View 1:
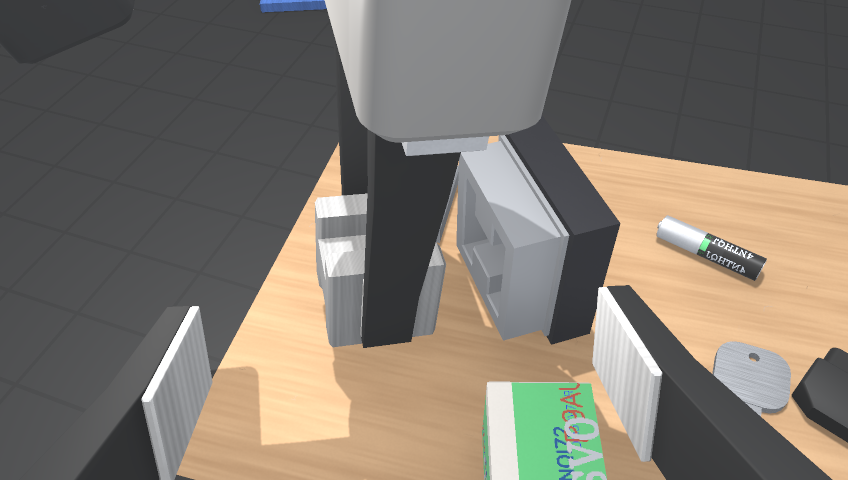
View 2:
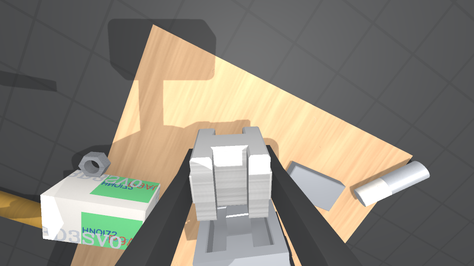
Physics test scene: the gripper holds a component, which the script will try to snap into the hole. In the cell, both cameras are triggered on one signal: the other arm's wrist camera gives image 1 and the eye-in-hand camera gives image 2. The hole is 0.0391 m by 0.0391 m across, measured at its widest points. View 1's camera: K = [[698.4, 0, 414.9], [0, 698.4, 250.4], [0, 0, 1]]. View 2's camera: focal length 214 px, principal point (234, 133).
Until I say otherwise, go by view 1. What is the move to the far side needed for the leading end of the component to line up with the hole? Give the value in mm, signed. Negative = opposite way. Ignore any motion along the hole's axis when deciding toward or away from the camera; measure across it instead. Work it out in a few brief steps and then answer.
View 1: leading end at (428, 261), hole at (481, 246)
View 2: leading end at (231, 197), hole at (238, 224)
Let g be the gap along the axis, d the offset away from view 1's camera, and s the offset downward in view 1
s ≈ 0.7 mm
In view 1 it looks 20.5 mm out along the axis: 0.96 g + 0.28 d = 20.5
In view 2 it looks -1.6 mm across the axis (right is positive): 0.68 d - 0.73 s = -1.6
Solving: g = 21.8 mm, d = -1.6 mm
Final answer: +1.6

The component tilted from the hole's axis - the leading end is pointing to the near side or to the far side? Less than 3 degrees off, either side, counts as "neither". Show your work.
If it were straight, the component would be seen about 78° from end-on
It's seen about 77° from end-on
Its rear end leans 78 - 77 = 1° to the near side, so its leading end points to the far side
Final answer: neither

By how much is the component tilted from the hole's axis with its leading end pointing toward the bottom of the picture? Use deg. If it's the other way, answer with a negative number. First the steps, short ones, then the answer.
Leading end at (428, 261)
30 mm back along its center line: (349, 270)
If it were straight, that would be at (351, 281)
The difference has a component of 11.3 px toward the top of the picture
At about 2.73 px/mm, that's 11.3 / 2.73 = 4.1 mm
Its rear end leans asin(4.1 / 30) = 8° that way, so its leading end points toward the bottom of the picture
Final answer: +8

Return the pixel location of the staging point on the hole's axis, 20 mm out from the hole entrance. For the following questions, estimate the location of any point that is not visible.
(431, 259)

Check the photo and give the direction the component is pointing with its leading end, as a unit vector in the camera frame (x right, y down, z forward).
[0.97, -0.10, 0.21]

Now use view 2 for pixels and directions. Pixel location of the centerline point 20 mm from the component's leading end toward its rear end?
(230, 170)

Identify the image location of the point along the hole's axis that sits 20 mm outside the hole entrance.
(234, 198)

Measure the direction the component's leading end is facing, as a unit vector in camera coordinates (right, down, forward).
[0.03, 0.92, 0.40]

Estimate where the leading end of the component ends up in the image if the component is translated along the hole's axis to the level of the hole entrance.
(236, 225)

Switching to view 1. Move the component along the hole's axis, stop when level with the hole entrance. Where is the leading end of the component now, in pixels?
(482, 247)

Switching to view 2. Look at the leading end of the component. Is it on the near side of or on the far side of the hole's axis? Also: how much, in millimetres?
0.7 mm to the near side

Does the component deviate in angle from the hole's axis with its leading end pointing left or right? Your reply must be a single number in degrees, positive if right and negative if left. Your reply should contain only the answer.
-5
